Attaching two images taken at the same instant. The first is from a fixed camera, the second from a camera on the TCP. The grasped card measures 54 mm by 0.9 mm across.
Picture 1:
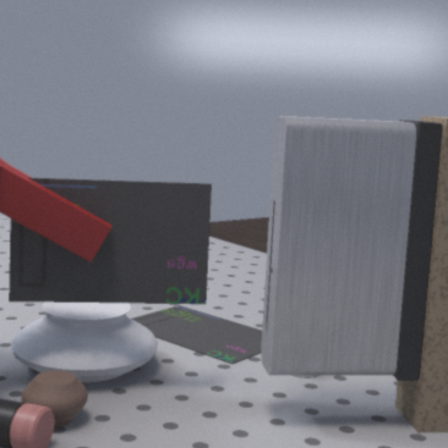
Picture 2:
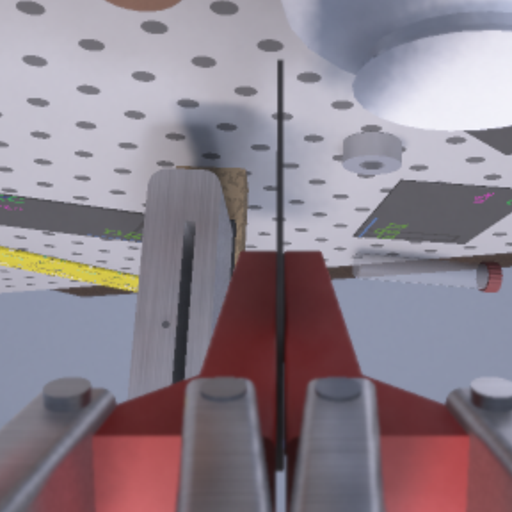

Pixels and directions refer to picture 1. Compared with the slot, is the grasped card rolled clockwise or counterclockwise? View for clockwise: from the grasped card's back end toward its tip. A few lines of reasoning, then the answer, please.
Across its tip, its midline runs from (206, 301) to (211, 186)
Matched to the slot, that would run from (206, 300) to (211, 187)
So it's rolled about 2° counterclockwise
Answer: Counterclockwise
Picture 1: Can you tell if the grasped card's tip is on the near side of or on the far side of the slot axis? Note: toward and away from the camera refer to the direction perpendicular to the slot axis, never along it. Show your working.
Tip at (209, 244), slot at (270, 268)
Gap along the axis ≈ 22.1 mm
Pushed straight in, it lands at (258, 245)
Its miss has a component of 12.3 px to the far side
Scale that way ≈ 0.5 px/mm
Offset = 12.3 / 0.5 = 24.6 mm
Answer: Far side
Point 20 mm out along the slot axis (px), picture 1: (222, 267)
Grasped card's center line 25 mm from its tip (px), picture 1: (152, 243)
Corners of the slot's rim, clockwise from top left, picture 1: (273, 200), (275, 201), (266, 335), (265, 332)
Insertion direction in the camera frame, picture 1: [0.99, 0.03, 0.12]
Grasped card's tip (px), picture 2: (282, 333)
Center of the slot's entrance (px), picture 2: (182, 325)
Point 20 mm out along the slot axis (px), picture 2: (172, 313)
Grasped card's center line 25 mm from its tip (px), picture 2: (281, 317)
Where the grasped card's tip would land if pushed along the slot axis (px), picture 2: (282, 344)
